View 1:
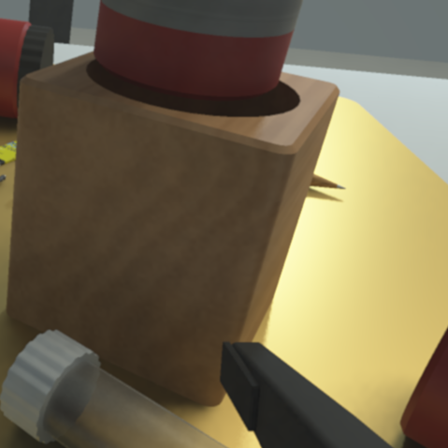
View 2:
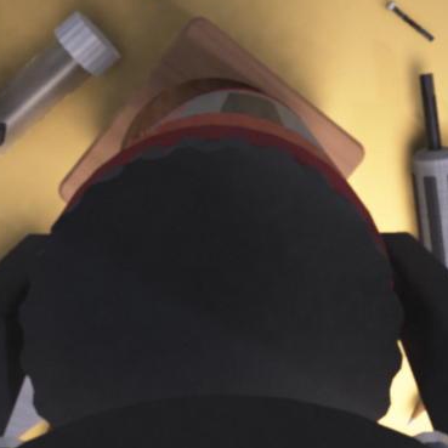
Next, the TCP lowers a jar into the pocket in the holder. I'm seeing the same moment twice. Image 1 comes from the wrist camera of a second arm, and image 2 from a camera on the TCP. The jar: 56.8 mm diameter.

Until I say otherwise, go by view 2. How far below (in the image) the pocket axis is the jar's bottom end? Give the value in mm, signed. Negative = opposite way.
0
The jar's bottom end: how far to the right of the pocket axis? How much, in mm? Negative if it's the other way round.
7
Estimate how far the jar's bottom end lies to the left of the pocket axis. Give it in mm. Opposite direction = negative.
-7
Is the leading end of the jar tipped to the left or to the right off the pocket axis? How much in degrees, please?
right, 3°
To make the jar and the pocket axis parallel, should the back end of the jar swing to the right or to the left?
right
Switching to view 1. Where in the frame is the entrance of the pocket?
(191, 80)
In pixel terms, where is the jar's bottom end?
(183, 69)
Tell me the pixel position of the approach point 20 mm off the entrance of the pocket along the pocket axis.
(204, 11)
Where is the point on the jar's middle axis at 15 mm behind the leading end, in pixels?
(193, 19)
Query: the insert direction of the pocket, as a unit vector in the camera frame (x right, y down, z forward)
[-0.09, 0.87, 0.49]
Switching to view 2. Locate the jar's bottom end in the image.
(234, 172)
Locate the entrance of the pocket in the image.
(212, 173)
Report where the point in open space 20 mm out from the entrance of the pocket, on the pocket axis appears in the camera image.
(212, 184)
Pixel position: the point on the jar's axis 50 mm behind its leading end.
(229, 206)
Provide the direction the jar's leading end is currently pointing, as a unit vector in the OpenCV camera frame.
[0.02, -0.07, 1.00]
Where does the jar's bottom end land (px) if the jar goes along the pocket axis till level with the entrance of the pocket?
(234, 171)
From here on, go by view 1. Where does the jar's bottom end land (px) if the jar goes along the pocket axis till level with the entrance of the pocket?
(182, 73)
